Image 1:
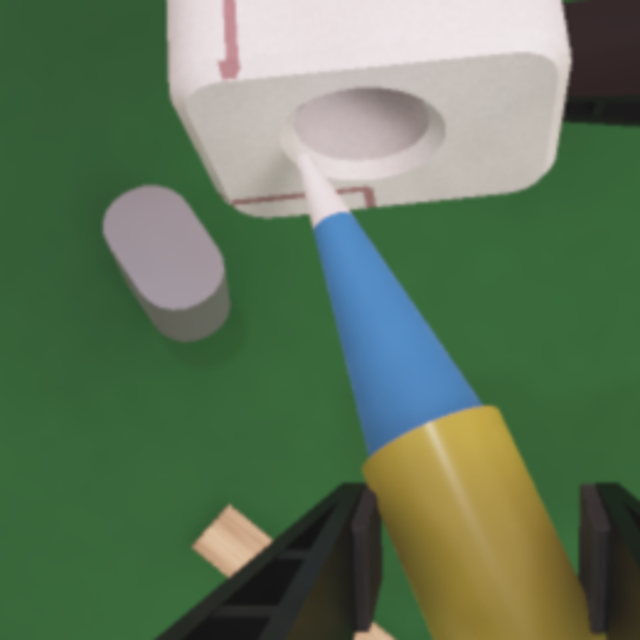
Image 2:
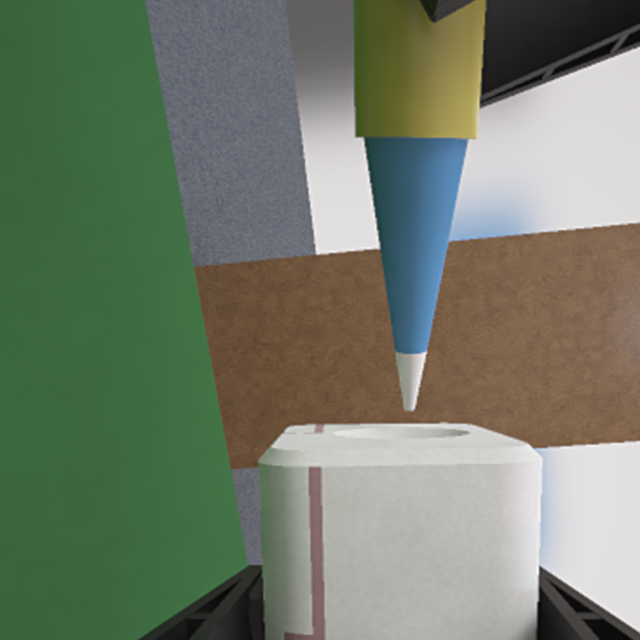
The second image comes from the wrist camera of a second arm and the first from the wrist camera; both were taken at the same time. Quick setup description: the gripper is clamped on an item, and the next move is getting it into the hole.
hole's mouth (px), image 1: [363, 137]
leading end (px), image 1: [303, 157]
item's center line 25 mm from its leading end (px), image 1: [376, 320]
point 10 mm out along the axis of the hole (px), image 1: [370, 203]
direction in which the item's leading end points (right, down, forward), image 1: [-0.41, -0.88, 0.25]
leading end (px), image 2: [409, 409]
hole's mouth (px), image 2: [402, 432]
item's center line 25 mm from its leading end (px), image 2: [412, 259]
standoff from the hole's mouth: 3 mm
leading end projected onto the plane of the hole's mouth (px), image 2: [409, 428]
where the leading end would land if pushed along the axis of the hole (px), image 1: [302, 135]
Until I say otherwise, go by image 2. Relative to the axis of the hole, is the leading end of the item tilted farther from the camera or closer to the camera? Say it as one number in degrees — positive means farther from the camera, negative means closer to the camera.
+17
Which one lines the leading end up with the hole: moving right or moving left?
left
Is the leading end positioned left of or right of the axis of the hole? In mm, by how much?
1 mm right
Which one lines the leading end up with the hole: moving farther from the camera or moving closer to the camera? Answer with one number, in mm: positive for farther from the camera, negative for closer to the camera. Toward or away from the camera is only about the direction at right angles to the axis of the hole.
-8
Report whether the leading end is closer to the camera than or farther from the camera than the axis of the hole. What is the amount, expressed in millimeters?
8 mm farther
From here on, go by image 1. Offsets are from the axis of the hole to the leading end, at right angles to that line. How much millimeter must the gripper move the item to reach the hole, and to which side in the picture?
8 mm to the right
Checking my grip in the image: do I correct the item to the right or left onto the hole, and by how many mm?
Right, 8 mm
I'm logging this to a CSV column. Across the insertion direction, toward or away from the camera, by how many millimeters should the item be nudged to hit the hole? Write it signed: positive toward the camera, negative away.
-1
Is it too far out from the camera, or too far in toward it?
Too far in toward the camera, 1 mm.
